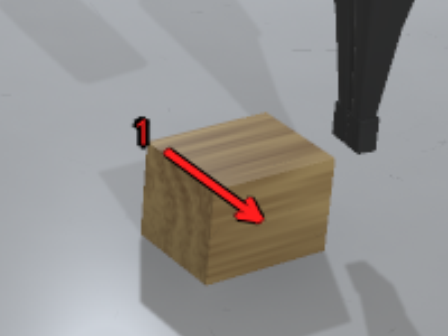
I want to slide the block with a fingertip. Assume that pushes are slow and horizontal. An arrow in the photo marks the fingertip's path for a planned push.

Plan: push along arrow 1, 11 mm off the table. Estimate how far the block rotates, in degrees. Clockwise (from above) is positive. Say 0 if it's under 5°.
30
